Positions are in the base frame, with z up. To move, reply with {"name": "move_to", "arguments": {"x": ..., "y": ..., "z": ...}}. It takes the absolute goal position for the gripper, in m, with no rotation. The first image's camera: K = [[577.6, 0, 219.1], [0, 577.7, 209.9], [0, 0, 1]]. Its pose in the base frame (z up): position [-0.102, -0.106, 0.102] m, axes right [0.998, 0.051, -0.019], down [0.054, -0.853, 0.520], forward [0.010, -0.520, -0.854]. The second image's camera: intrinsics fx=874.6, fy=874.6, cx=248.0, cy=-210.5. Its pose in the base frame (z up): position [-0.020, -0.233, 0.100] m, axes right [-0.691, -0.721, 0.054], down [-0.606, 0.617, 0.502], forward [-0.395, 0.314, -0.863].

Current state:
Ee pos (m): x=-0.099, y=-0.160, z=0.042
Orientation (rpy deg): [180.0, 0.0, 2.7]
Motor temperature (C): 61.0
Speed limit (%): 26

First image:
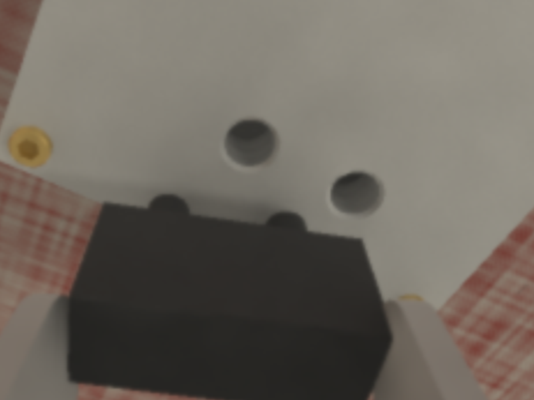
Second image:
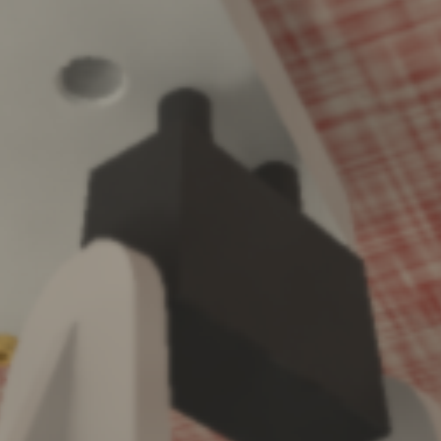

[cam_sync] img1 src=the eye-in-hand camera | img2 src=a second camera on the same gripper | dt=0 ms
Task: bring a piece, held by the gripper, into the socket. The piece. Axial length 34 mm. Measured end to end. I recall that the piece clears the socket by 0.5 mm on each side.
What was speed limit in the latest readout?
26%
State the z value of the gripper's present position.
0.042
